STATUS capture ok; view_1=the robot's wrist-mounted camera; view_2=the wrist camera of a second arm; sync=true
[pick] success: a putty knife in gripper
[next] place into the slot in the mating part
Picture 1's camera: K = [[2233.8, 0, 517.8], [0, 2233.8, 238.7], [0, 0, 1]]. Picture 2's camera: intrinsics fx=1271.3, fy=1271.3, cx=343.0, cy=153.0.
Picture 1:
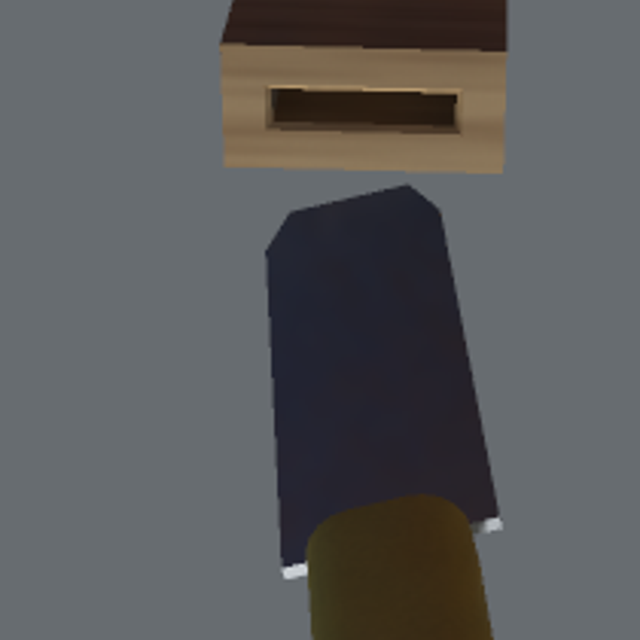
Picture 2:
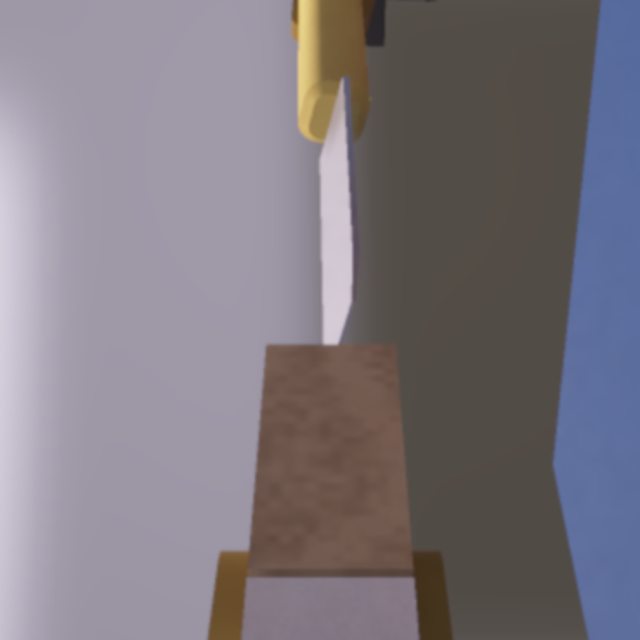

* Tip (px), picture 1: (350, 200)
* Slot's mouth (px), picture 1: (363, 110)
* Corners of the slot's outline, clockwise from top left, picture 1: (270, 90), (456, 95), (455, 129), (271, 124)
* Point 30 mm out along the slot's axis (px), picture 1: (348, 223)
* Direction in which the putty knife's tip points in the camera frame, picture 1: [-0.12, -0.49, 0.86]
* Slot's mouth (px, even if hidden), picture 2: (330, 453)
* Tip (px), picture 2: (342, 334)
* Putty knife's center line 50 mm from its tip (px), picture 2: (335, 158)
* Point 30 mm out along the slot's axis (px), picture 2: (330, 328)
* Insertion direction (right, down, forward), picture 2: [0.01, 0.44, -0.90]
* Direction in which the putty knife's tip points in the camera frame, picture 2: [0.03, 0.54, -0.84]
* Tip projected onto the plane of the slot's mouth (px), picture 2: (344, 452)
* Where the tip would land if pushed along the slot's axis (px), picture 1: (364, 96)
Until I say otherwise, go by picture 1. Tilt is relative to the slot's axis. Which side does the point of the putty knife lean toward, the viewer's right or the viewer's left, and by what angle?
The viewer's left, 7°
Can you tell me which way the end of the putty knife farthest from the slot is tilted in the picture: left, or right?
Right
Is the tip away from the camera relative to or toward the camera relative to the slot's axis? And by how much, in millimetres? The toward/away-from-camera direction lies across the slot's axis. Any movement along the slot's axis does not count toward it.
Toward, 1.8 mm
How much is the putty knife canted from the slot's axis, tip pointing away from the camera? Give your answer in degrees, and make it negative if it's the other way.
0
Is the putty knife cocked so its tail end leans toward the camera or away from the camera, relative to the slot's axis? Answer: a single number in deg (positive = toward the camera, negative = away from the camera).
0
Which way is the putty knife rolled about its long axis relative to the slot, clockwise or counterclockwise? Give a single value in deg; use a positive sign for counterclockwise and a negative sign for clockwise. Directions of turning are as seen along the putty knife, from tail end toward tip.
13
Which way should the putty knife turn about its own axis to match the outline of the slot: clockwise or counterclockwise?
Clockwise
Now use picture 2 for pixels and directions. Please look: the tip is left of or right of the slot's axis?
Right
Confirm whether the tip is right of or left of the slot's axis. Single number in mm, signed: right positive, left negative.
1.8
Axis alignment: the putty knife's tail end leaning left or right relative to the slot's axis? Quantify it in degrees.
Left, 1°
